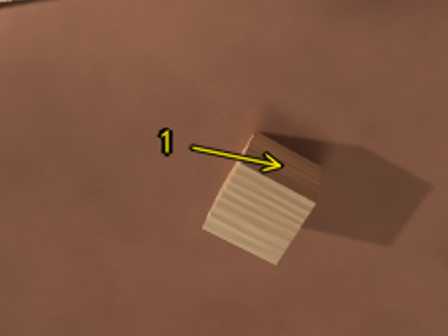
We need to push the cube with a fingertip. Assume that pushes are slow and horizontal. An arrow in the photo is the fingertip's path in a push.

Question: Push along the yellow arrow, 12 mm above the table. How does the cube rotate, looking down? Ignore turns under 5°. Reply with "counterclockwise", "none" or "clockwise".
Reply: clockwise
